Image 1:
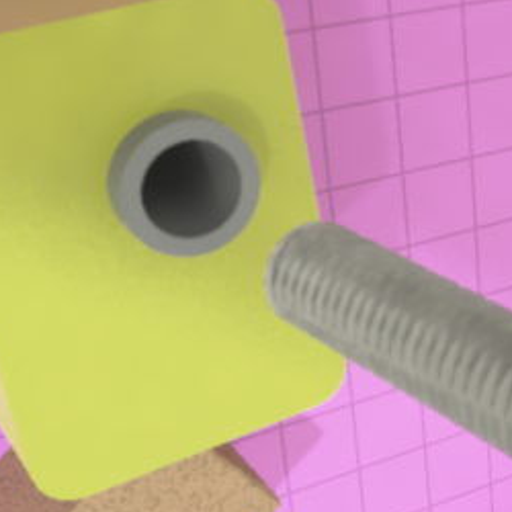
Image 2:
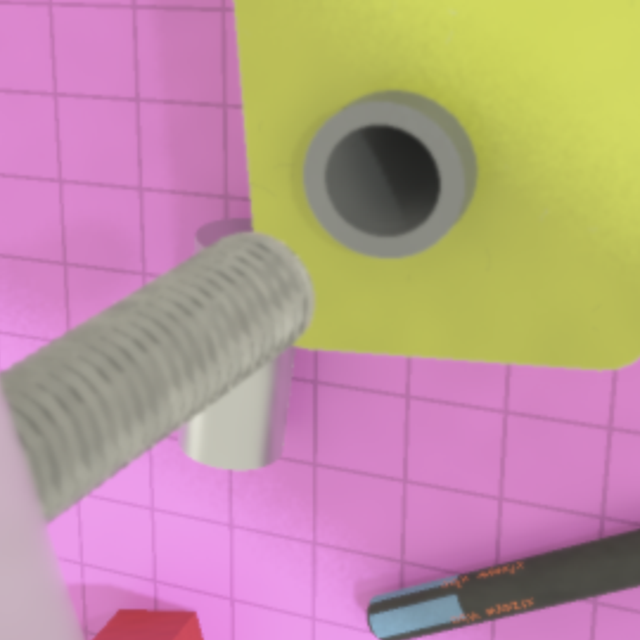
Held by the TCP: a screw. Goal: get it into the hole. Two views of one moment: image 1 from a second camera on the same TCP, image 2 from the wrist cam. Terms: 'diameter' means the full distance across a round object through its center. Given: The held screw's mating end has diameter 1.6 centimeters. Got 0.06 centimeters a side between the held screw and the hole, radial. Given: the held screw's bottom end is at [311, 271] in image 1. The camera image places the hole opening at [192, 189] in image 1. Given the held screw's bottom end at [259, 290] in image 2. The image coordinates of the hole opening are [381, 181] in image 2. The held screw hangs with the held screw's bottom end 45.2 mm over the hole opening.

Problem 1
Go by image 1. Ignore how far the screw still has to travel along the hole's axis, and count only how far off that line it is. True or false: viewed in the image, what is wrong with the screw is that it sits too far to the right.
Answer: True
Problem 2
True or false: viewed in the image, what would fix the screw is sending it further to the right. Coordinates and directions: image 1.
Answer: False
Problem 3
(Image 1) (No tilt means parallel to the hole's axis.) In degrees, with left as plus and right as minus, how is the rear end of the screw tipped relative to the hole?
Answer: -7°
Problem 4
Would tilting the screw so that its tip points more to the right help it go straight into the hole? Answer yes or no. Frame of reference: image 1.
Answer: yes
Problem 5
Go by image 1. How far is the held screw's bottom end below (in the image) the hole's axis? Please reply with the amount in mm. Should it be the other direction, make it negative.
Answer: -0.6
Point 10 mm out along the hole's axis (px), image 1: [214, 206]
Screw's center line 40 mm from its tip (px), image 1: [482, 366]
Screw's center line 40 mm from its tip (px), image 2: [78, 410]
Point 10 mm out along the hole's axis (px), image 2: [359, 202]
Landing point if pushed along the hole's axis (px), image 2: [374, 184]
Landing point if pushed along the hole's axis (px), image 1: [198, 184]
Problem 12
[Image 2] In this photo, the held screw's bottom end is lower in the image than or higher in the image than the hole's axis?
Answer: Lower
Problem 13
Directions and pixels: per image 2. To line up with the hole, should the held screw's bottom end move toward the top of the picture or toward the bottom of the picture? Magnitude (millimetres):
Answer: Up, 0.7 mm
